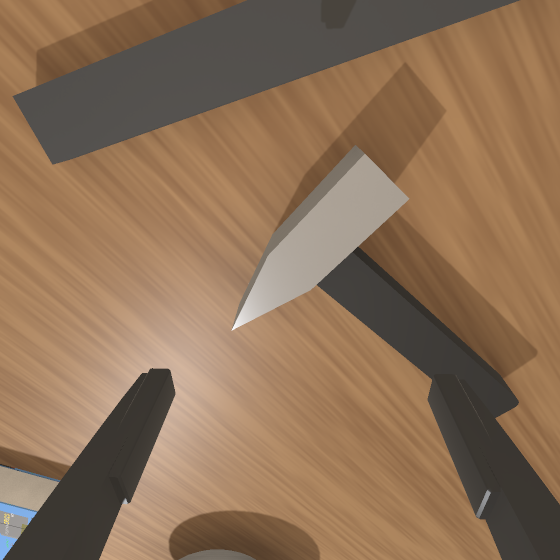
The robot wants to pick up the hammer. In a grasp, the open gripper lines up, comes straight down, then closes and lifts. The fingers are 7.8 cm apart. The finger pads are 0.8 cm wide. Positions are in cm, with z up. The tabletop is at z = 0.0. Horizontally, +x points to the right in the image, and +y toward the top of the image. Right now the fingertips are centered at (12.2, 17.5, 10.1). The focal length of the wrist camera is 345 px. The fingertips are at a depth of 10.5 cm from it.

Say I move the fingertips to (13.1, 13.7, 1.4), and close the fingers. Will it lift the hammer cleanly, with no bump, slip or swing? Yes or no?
No
